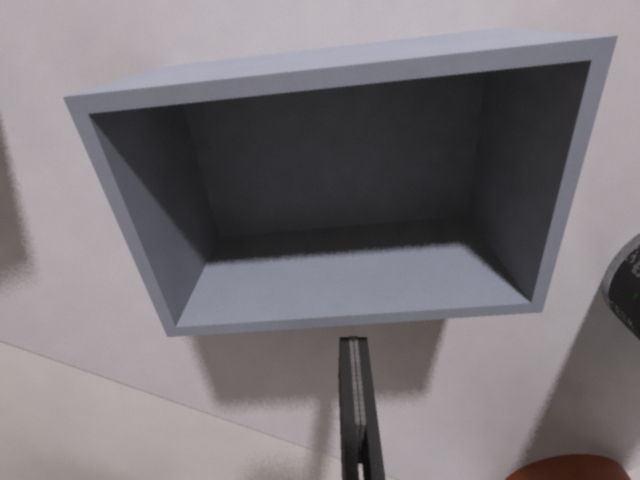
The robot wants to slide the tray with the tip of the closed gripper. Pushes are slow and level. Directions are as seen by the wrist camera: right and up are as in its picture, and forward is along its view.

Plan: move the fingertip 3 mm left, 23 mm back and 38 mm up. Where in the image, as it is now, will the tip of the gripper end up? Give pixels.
(347, 254)

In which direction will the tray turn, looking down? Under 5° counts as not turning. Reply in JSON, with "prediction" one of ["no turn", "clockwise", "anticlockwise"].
{"prediction": "no turn"}

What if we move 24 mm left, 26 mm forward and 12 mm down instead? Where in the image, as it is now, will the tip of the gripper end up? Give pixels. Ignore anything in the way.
(292, 363)

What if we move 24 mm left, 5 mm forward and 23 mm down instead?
(287, 413)
